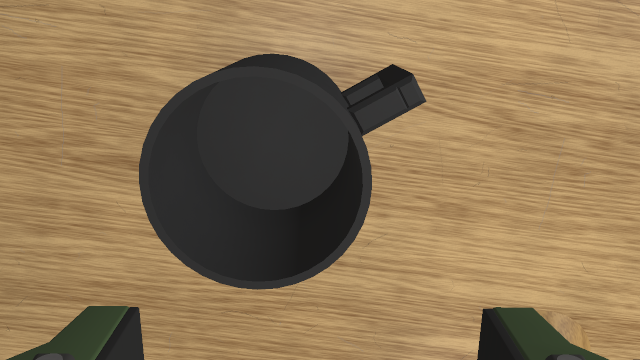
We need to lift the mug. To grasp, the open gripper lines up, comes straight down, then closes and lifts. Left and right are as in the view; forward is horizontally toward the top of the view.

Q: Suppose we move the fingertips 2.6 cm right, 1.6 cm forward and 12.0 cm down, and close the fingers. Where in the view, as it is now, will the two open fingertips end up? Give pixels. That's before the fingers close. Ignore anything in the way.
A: (288, 142) and (457, 143)

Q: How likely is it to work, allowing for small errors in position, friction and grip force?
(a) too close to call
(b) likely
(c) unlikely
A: b
